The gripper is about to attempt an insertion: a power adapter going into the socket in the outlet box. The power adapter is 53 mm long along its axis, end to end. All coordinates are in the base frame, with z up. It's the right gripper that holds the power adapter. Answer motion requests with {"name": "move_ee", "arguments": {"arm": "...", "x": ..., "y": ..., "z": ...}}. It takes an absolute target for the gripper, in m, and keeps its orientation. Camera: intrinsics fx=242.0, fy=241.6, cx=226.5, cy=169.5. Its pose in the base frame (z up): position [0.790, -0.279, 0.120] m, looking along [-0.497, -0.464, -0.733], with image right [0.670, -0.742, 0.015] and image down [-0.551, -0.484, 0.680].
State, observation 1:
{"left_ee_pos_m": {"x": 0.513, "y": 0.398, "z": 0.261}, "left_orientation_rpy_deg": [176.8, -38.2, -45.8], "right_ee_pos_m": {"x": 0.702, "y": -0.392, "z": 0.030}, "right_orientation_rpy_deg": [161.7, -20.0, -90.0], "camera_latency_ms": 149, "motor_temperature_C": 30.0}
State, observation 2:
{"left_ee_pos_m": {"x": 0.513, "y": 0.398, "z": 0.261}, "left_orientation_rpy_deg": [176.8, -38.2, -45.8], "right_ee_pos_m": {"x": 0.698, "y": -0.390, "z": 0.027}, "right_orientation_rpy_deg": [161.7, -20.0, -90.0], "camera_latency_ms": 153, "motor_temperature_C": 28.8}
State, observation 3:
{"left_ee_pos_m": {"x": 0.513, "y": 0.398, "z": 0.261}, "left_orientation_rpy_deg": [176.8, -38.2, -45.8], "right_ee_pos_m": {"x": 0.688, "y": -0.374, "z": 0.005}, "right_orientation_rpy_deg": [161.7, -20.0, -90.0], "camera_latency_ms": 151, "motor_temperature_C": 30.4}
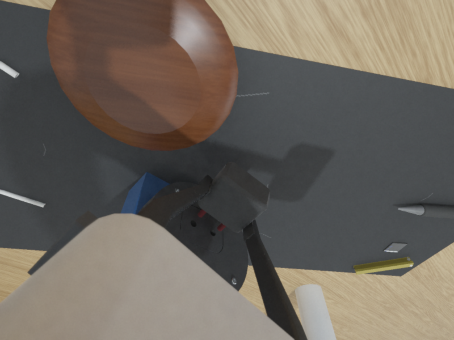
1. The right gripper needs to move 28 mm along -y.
{"name": "move_ee", "arguments": {"arm": "right", "x": 0.688, "y": -0.402, "z": 0.005}}
